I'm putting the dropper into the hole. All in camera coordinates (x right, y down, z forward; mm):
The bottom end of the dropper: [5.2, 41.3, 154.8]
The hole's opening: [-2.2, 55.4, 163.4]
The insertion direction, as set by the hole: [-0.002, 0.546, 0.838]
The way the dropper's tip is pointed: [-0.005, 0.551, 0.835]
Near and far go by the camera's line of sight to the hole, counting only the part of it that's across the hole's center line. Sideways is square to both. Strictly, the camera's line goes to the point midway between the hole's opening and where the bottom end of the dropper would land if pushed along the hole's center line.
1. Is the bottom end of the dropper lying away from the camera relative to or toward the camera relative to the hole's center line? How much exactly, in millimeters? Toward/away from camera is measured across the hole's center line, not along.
away, 7.4 mm
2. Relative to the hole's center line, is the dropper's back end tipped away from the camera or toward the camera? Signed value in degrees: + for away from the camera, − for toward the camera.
0
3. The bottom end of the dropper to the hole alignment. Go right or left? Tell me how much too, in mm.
left, 7.1 mm
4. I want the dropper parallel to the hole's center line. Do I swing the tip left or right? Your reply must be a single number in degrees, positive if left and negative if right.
0
